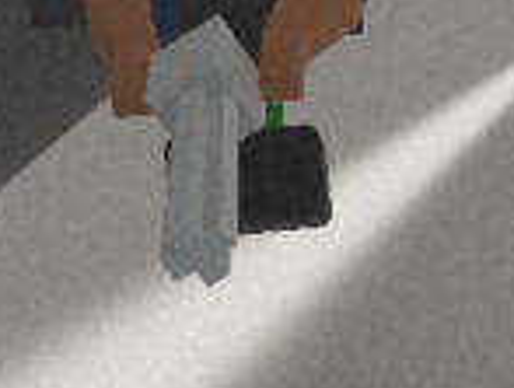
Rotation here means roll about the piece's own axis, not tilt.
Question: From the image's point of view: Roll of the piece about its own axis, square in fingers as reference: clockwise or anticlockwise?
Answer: anticlockwise
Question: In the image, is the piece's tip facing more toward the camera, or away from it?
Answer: toward
